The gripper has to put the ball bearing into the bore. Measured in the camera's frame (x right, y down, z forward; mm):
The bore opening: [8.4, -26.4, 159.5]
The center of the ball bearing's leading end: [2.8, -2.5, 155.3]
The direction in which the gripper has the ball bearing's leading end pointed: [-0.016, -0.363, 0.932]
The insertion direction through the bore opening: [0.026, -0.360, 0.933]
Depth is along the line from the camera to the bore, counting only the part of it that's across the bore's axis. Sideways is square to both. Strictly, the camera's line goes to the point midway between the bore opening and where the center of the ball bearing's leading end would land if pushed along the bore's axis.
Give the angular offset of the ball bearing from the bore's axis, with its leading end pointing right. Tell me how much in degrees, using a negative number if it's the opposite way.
-2
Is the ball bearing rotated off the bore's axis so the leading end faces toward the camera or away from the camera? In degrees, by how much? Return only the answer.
0 deg
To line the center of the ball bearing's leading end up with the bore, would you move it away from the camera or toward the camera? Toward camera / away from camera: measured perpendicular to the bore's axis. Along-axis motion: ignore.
toward
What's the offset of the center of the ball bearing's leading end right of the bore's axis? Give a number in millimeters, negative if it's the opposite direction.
-6
